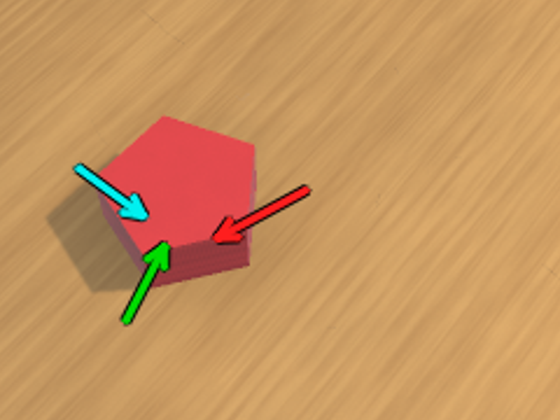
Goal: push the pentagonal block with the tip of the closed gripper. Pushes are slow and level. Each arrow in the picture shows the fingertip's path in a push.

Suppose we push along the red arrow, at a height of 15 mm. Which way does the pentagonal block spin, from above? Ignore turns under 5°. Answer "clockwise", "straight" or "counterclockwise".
clockwise
